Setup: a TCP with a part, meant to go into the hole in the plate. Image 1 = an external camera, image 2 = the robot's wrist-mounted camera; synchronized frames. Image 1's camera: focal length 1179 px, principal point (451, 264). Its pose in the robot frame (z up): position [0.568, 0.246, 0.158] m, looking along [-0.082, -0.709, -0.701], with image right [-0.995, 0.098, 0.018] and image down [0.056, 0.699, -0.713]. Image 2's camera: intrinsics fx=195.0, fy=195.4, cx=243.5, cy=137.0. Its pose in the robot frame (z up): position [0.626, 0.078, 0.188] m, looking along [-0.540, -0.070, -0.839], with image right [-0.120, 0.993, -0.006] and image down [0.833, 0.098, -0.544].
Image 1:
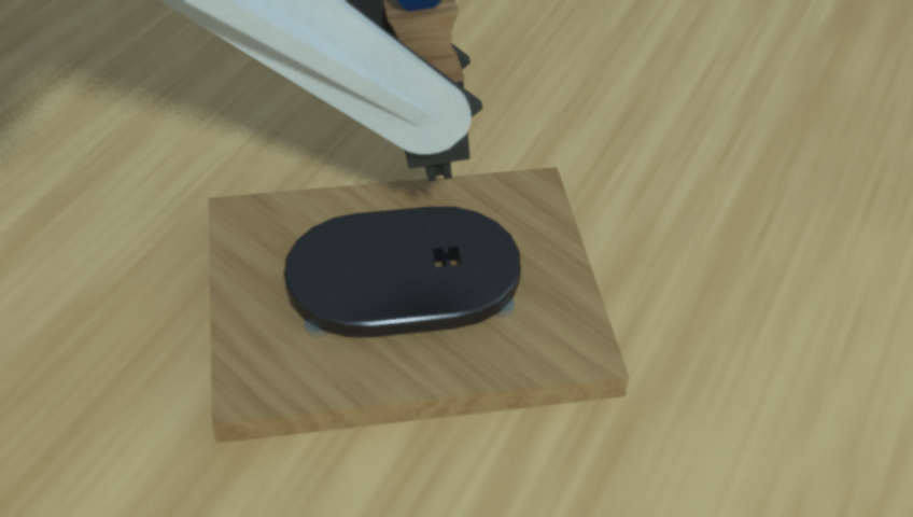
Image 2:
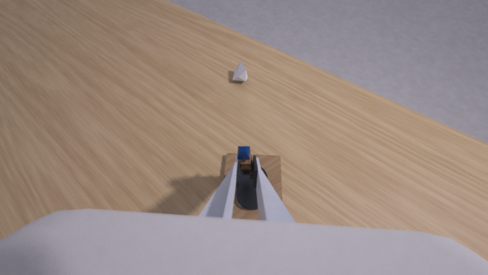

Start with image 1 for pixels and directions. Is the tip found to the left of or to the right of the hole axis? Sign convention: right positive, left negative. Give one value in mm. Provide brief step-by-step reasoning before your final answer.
Tip at (438, 173), hole at (447, 256)
Gap along the axis ≈ 17.9 mm
Pushed straight in, it lands at (437, 241)
Its miss has a component of 9.6 px left
Scale that way ≈ 4.96 px/mm
Offset = 9.6 / 4.96 = 1.9 mm
Final answer: -1.9
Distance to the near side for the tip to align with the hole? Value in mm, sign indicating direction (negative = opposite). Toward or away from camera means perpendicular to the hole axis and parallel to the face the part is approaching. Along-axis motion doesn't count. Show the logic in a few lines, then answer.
Image 1: tip at (438, 173), hole at (447, 256)
Image 2: tip at (248, 171), hole at (252, 177)
Let g be the gap along the axis, d the offset away from image 1's camera, and s the offset to the right in image 1
s ≈ -1.9 mm
In image 1 it looks 15.9 mm out along the axis: 0.72 g + 0.7 d = 15.9
In image 2 it looks -4.6 mm across the axis (right is positive): -0.99 d + 0.12 s = -4.6
Solving: g = 17.8 mm, d = 4.4 mm
Final answer: 4.4
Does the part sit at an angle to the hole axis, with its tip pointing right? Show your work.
Tip at (438, 173)
30 mm back along its center line: (423, 35)
If it were straight, that would be at (440, 41)
The difference has a component of 16.9 px left
At about 5.7 px/mm, that's 16.9 / 5.7 = 3.0 mm
Its upper end leans asin(3.0 / 30) = 6° that way, so its tip points right
Final answer: yes
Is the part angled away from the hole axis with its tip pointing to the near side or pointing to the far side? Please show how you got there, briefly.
If it were straight, the part would be seen about 50° from end-on
It's seen about 54° from end-on
Its upper end leans 54 - 50 = 4° to the far side, so its tip points to the near side
Final answer: near side
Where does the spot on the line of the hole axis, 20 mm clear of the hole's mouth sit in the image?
(448, 180)
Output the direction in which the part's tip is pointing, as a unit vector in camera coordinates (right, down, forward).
[0.08, 0.76, 0.64]
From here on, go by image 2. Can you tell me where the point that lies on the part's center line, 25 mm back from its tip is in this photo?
(245, 161)
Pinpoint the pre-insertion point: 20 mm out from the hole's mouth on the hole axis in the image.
(253, 169)
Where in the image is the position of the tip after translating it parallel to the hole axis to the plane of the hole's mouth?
(248, 177)
